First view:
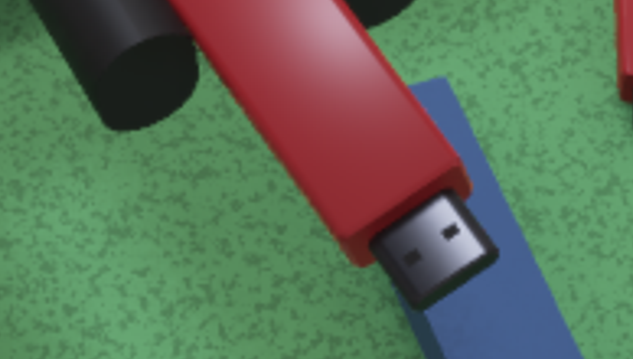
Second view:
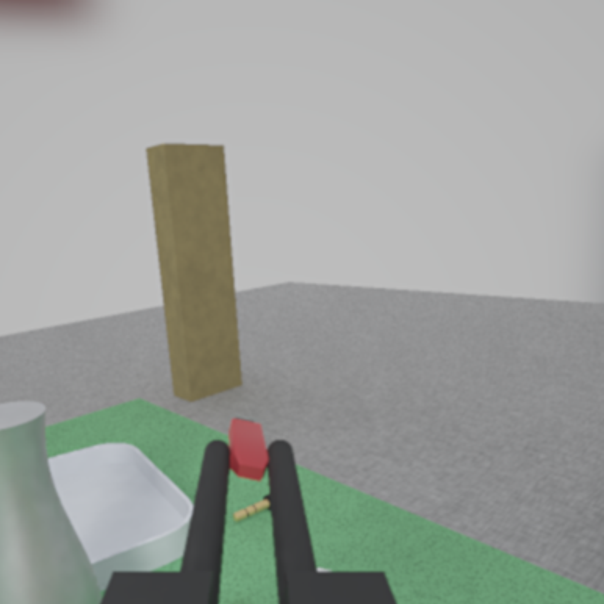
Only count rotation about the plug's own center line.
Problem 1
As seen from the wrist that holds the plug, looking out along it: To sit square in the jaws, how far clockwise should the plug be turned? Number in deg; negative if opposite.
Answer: -14

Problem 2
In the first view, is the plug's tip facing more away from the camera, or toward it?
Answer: toward

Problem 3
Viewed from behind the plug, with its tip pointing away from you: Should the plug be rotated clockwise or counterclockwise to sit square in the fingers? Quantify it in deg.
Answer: 14° counterclockwise

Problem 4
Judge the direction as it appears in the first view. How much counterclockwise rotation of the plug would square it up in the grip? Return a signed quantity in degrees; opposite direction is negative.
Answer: -14

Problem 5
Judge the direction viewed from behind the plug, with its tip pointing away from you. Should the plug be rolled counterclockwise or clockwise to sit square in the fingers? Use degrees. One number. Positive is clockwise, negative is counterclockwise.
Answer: -14
